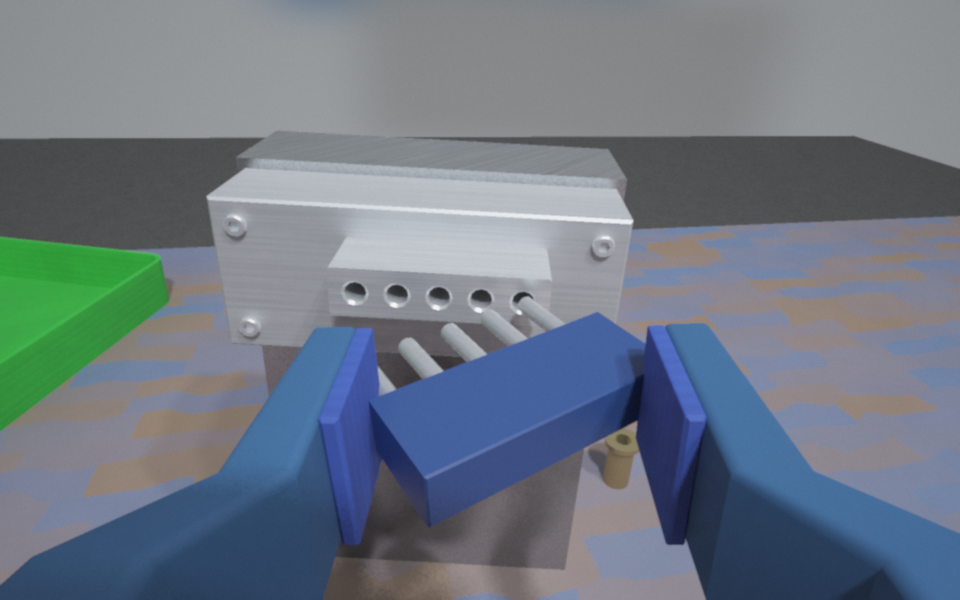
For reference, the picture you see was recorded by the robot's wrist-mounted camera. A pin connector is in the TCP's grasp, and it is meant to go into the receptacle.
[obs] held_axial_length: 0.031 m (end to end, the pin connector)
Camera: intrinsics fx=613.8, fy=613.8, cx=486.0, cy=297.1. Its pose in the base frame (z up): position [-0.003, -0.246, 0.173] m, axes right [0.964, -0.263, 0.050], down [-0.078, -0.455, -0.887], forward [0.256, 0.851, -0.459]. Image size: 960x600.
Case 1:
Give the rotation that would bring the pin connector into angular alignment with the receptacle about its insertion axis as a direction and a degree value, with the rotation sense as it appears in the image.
clockwise 4 deg
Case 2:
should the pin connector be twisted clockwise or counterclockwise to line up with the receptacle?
clockwise
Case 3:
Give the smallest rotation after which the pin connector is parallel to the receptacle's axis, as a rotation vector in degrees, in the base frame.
[-1, 0, -34]
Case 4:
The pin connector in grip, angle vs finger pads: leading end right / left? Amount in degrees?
left, 34°
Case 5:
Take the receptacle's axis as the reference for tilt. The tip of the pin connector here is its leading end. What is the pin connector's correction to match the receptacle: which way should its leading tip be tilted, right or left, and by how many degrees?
Right, 34 degrees
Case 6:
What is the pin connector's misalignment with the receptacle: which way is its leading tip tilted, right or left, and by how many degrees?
Left, 34 degrees
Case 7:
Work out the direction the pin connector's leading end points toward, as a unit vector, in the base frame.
[-0.30, 0.95, 0.02]
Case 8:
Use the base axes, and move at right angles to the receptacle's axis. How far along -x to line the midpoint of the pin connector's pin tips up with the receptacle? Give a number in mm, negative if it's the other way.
3
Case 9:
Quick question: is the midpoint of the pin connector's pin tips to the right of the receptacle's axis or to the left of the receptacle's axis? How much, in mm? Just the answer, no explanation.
right, 3 mm
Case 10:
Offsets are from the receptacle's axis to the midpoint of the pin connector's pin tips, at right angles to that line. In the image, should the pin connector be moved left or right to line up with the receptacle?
Left
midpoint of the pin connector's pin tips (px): (448, 331)
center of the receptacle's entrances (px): (438, 297)
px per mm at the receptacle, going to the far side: 4.7
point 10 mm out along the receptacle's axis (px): (433, 323)
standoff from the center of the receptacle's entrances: 12 mm
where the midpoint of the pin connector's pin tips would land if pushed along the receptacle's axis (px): (454, 298)
